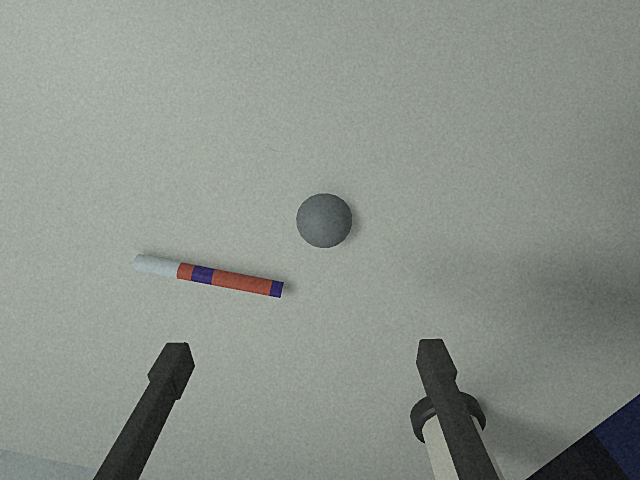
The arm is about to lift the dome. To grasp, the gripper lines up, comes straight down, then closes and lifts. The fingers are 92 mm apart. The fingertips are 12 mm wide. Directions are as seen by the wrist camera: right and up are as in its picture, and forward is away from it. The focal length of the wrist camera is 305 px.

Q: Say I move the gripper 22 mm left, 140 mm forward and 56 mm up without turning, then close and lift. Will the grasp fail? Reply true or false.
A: true
